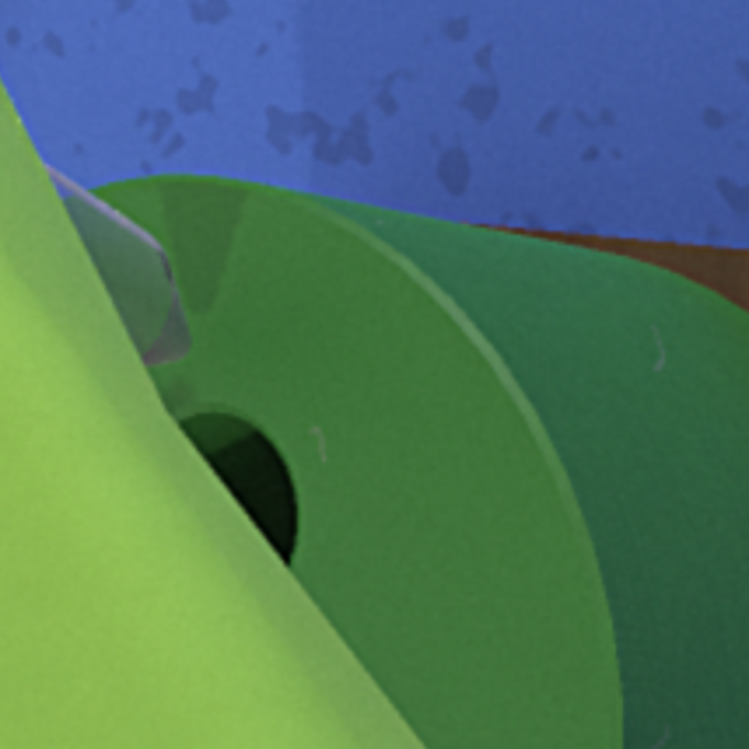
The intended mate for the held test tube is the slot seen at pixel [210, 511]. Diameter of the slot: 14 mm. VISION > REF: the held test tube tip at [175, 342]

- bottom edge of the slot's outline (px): [209, 613]
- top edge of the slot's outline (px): [212, 411]
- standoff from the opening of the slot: 3 mm
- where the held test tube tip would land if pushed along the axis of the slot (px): [198, 345]
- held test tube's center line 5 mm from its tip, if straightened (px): [135, 338]

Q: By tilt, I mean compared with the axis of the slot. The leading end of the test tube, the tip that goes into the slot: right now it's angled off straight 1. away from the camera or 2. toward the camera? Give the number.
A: 1

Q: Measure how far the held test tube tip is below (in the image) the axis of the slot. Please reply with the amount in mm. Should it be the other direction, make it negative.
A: -12

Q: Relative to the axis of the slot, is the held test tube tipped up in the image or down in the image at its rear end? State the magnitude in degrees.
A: up, 14 deg

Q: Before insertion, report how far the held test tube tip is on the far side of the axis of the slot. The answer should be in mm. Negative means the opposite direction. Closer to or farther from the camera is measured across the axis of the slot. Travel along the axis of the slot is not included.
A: +1

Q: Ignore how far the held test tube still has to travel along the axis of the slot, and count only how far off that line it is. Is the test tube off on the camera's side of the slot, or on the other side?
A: the other side
